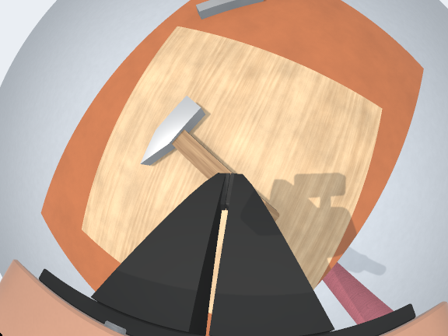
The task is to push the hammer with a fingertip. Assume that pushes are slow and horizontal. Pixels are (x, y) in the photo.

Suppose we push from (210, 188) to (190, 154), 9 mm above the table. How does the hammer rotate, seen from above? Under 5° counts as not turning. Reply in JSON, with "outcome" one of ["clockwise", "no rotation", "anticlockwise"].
{"outcome": "anticlockwise"}
